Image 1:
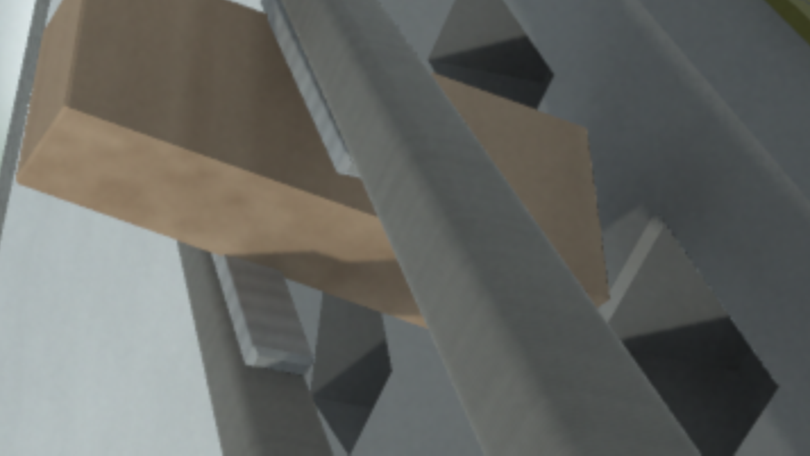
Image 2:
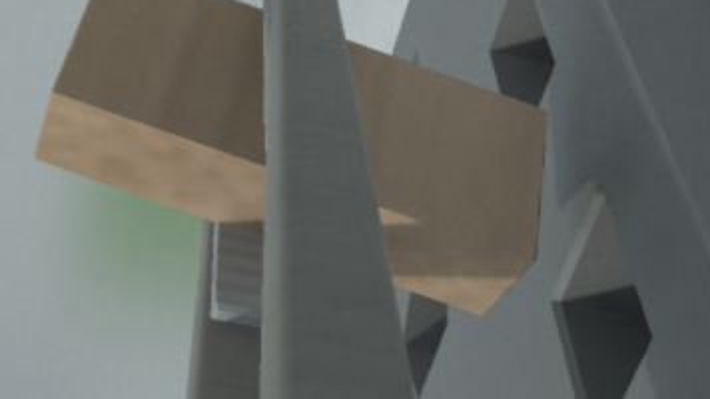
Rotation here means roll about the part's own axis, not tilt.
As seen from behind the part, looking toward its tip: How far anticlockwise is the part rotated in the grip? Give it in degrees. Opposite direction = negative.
-22
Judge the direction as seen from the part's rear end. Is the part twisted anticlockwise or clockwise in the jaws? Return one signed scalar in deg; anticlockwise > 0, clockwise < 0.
-22
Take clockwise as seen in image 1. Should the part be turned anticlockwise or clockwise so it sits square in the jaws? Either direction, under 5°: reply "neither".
Anticlockwise
